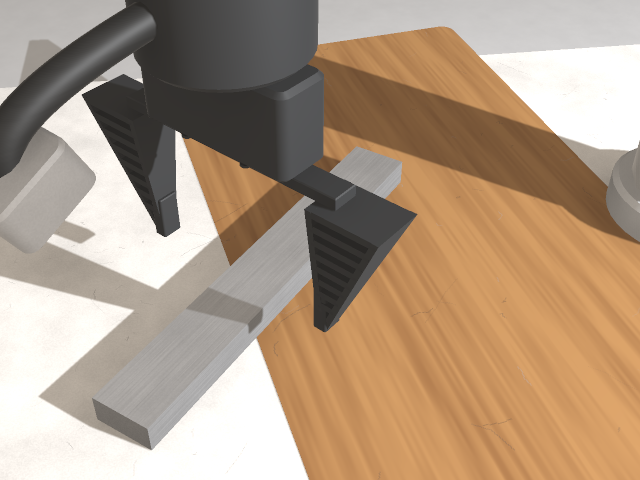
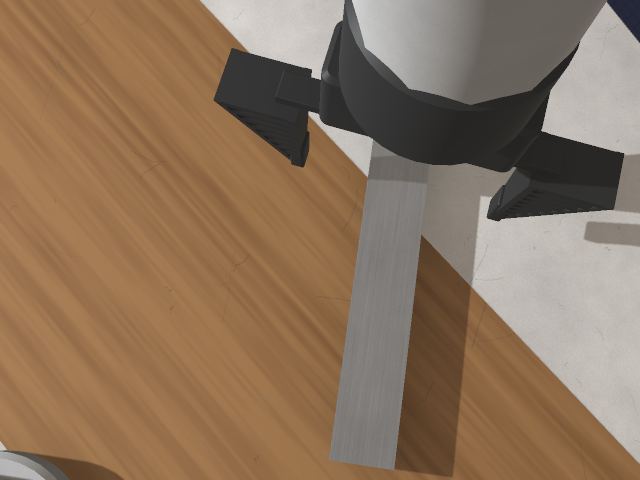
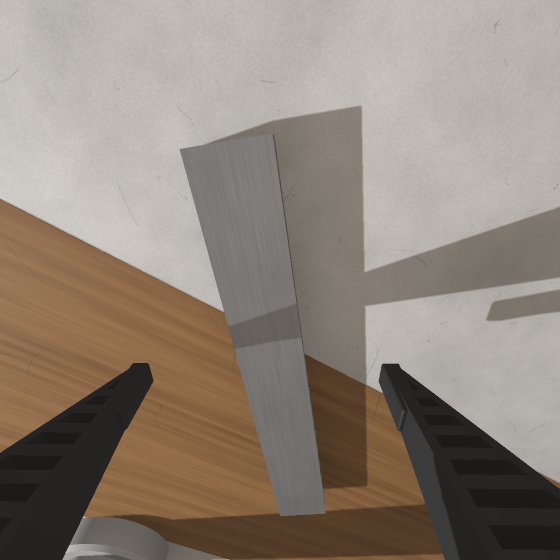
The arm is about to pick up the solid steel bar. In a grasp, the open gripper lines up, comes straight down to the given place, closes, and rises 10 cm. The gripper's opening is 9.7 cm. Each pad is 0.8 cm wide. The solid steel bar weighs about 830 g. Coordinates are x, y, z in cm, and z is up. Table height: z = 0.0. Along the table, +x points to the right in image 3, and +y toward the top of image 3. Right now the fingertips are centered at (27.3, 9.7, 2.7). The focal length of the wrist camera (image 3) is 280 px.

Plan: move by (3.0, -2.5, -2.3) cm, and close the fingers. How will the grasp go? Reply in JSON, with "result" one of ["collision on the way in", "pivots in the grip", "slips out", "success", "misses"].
{"result": "success"}

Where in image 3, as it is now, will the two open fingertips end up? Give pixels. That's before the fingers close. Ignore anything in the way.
(234, 376) and (415, 377)

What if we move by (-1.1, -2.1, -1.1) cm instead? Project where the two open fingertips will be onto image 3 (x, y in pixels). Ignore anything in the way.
(147, 387) and (343, 387)

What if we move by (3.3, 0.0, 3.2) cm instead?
(212, 444) and (515, 446)

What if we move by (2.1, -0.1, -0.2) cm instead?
(203, 369) and (428, 370)

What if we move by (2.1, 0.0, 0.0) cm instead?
(199, 372) and (429, 373)

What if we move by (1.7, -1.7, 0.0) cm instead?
(197, 400) and (413, 401)

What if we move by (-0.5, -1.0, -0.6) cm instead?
(149, 379) and (360, 380)
